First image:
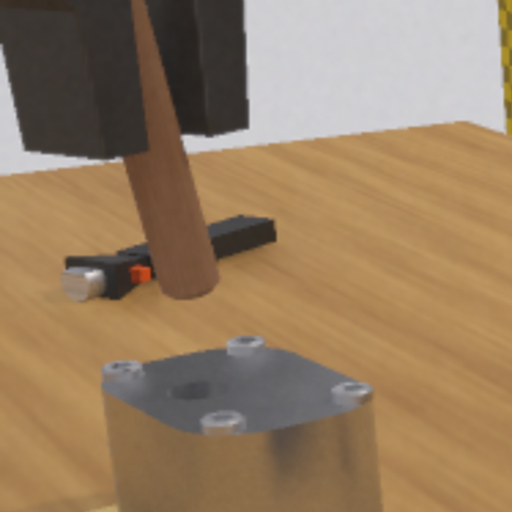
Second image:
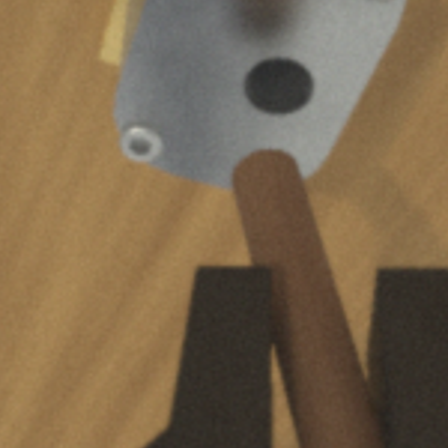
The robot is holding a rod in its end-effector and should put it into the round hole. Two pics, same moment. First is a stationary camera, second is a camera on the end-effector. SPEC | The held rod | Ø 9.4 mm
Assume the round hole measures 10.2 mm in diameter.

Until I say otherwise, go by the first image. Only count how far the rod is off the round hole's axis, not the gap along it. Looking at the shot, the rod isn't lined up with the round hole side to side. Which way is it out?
Right

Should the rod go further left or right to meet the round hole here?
left

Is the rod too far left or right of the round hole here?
right

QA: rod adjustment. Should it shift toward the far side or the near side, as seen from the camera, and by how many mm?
Near side, 2.4 mm

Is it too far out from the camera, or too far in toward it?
Too far out from the camera, 2.4 mm.

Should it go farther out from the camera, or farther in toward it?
Farther in toward the camera, 2.4 mm.

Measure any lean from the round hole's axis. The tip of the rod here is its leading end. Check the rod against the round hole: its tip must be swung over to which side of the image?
Left

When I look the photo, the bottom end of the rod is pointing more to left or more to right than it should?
right

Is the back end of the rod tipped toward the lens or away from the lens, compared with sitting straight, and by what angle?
Toward the lens, 8°
